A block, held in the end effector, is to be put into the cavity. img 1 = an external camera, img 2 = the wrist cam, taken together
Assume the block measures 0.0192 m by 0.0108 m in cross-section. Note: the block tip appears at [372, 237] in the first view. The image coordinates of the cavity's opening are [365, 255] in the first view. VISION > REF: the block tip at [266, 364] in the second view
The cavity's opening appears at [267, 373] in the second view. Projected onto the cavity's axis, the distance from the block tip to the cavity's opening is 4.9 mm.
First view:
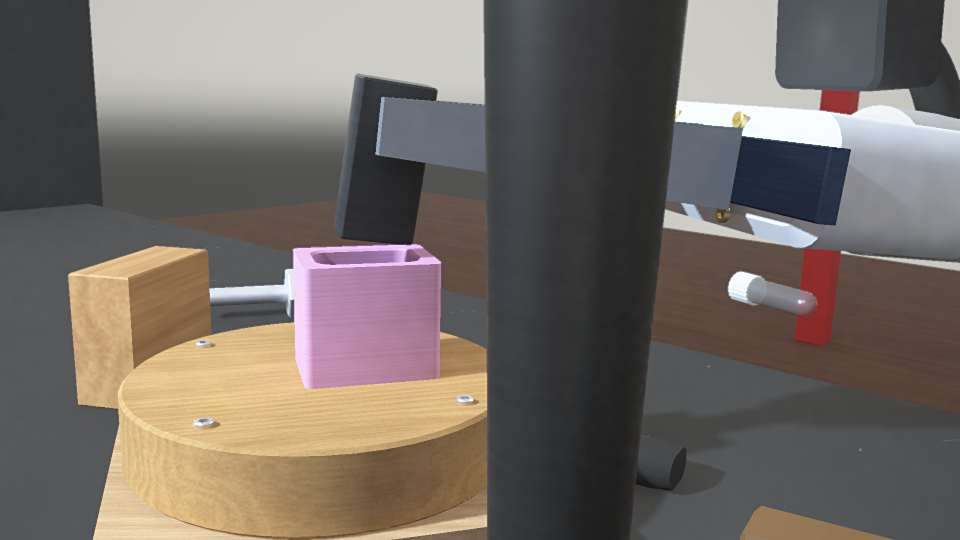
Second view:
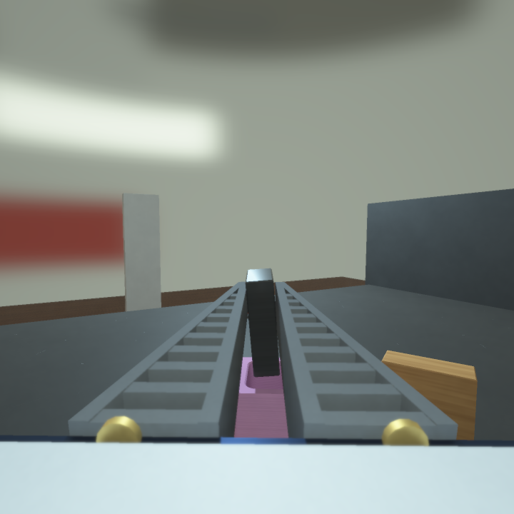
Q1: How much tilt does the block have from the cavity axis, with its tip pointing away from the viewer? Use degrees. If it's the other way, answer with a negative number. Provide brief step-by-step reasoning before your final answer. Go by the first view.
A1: If it were straight, the block would be seen about 80° from end-on
It's seen about 77° from end-on
Its upper end leans 80 - 77 = 3° toward the viewer, so its tip points away from the viewer
Answer: 3

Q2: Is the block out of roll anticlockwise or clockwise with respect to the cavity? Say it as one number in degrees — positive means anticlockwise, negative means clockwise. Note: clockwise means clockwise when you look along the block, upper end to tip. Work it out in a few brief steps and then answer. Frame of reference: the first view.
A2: Across its tip, its midline runs from [338, 234] to [406, 240]
Matched to the cavity, that would run from [338, 233] to [406, 241]
So it's rolled about 1° anticlockwise
Answer: 1

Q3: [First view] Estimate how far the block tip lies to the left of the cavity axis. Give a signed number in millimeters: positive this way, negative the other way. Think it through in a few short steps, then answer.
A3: Tip at [372, 237], cavity at [365, 255]
Gap along the axis ≈ 4.9 mm
Pushed straight in, it lands at [372, 256]
Its miss has a component of 7.4 px to the right
Scale that way ≈ 3.86 px/mm
Offset = 7.4 / 3.86 = 1.9 mm
Answer: -1.9

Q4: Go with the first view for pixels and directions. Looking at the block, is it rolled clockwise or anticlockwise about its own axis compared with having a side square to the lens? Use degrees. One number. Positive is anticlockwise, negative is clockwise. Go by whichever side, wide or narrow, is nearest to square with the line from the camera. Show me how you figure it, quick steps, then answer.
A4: Across its tip, its midline runs from [338, 234] to [406, 240]
Square to the camera, that would run from [337, 232] to [407, 242]
So it's rolled about 14° anticlockwise
Answer: 14

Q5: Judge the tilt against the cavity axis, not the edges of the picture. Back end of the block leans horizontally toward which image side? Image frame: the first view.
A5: Right

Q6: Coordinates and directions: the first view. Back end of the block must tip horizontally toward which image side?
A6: Left
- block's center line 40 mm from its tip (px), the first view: [396, 82]
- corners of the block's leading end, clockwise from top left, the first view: [335, 229], [401, 236], [410, 245], [341, 239]
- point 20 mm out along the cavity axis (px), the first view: [365, 179]
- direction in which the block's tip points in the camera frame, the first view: [-0.18, 0.95, 0.24]
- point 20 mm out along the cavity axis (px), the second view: [268, 328]
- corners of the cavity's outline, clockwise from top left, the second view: [249, 360], [286, 361], [290, 388], [245, 387]
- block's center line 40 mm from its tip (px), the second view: [259, 275]
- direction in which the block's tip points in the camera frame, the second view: [0.08, 0.98, 0.21]
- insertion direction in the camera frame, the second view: [0.00, 1.00, 0.08]
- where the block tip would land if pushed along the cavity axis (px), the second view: [266, 375]
